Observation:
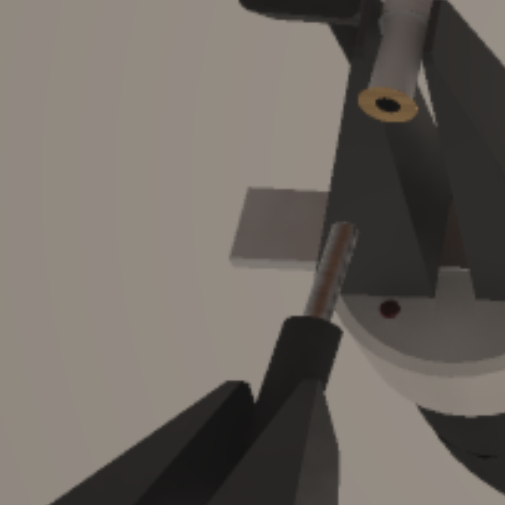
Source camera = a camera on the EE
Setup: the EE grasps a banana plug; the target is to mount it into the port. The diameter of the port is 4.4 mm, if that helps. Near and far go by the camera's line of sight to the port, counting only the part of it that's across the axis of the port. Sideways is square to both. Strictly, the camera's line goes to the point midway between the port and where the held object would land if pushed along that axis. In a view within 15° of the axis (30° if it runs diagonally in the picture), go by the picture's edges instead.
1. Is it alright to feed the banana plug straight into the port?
Not yet. Swing the banana plug's tail end 2.7° right and 2.4° closer to the camera, pivoting on its leading end. Move the banana plug 1.4 mm right and 8.7 mm farther from the camera. Then slide it straight in.

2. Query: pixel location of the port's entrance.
(387, 104)

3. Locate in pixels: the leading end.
(346, 226)

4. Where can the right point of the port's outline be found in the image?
(400, 108)

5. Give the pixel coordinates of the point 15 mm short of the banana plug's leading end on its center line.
(319, 310)

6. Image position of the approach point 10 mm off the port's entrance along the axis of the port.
(376, 148)

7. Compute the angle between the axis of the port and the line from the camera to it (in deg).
53.7

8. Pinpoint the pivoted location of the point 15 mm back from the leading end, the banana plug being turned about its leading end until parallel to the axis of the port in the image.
(324, 309)

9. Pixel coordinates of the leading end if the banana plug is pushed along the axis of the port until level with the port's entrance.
(386, 75)

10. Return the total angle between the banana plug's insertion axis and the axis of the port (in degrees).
3.6

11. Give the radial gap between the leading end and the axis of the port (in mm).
8.8
